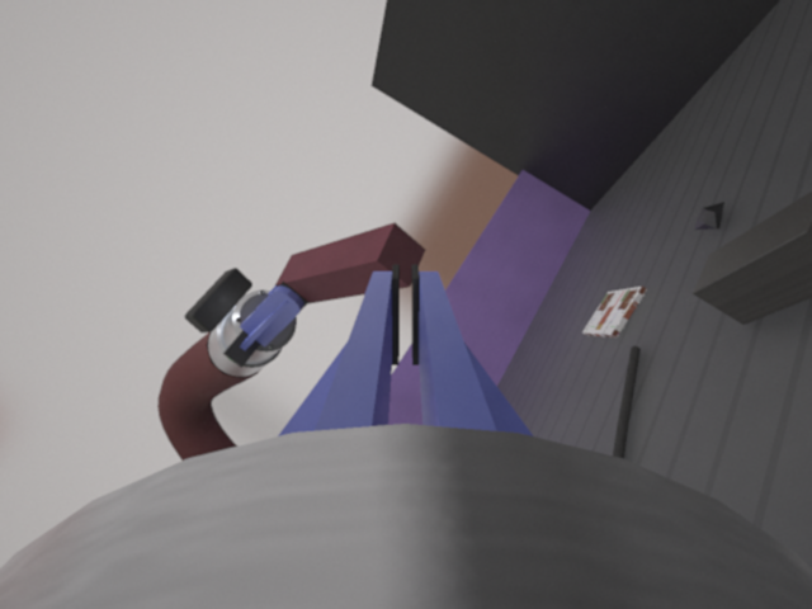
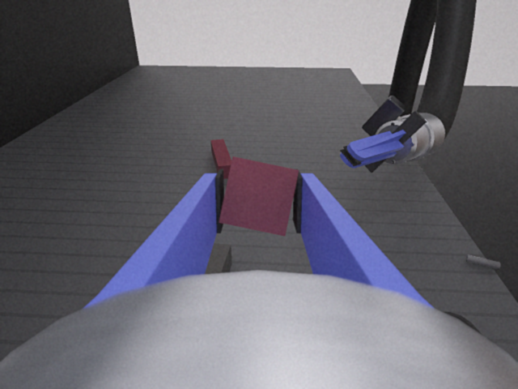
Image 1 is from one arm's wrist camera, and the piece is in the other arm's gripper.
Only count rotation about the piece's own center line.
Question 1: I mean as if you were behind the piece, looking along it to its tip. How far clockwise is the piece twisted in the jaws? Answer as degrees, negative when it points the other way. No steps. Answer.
12
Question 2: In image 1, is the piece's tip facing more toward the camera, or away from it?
toward
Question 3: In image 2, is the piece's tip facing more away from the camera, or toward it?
away
